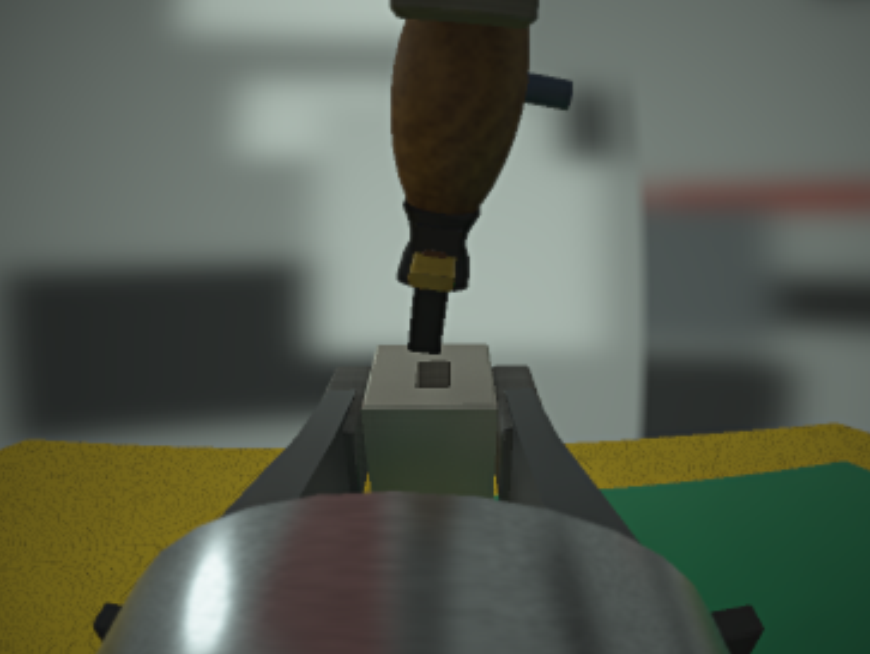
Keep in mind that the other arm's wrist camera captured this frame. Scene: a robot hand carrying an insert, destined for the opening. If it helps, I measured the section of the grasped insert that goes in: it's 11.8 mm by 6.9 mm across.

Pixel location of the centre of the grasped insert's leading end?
[425, 338]
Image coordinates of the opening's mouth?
[433, 374]
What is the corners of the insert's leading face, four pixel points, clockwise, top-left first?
[413, 323], [442, 326], [439, 355], [408, 351]
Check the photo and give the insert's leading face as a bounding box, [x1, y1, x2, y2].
[408, 323, 442, 355]
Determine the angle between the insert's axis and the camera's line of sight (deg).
57
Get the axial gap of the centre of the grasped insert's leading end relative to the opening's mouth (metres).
0.0145
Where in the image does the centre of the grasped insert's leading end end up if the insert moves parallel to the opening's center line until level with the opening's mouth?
[427, 395]
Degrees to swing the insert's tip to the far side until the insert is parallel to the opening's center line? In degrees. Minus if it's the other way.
-7
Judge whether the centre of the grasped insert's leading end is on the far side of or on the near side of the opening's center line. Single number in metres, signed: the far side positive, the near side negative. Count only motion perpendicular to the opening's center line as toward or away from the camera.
-0.0099
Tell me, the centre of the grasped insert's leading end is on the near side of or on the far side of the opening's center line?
Near side
